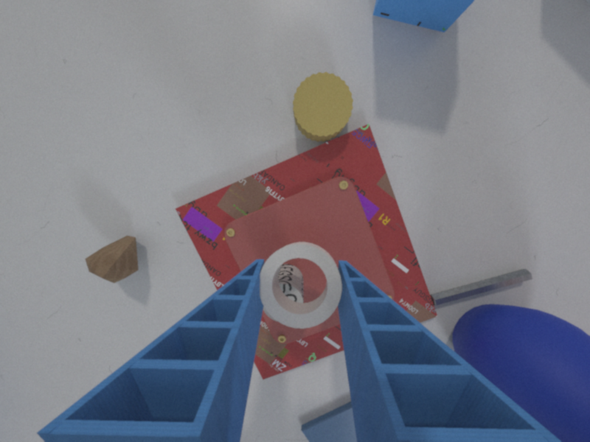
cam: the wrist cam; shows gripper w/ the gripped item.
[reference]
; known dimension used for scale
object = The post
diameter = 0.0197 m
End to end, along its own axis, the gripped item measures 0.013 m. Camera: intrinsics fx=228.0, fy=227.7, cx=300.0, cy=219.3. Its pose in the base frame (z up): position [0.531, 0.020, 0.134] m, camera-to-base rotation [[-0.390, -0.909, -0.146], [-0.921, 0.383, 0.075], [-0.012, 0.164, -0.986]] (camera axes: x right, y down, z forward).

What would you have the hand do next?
Swing the gripped item's tail end 6 degrees to the right and 11 degrees further from the camera, pivoting on its leading end. Shift the gripped item 0.8 cm to the left and 1.7 cm further from the camera. Then push it straight on.

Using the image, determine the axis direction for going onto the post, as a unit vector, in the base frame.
[0.00, 0.00, -1.00]

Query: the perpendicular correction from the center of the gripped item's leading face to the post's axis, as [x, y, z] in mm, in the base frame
[-11.6, 15.1, 0.0]

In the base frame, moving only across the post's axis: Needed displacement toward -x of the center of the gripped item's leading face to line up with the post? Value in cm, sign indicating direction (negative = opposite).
+1.2

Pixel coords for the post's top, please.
(282, 303)

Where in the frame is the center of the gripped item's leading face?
(302, 278)

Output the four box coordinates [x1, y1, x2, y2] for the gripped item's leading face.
[266, 242, 339, 315]

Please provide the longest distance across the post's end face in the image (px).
41 px

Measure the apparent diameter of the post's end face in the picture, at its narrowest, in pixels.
38 px

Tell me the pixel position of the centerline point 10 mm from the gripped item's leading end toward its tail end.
(300, 284)

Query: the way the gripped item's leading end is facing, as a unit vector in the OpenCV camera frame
[0.09, 0.03, 0.99]

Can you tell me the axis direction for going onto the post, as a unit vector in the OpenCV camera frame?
[0.01, -0.16, 0.99]

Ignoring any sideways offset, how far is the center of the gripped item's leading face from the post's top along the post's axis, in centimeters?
0.9 cm

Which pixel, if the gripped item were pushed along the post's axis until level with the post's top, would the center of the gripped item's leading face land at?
(302, 270)
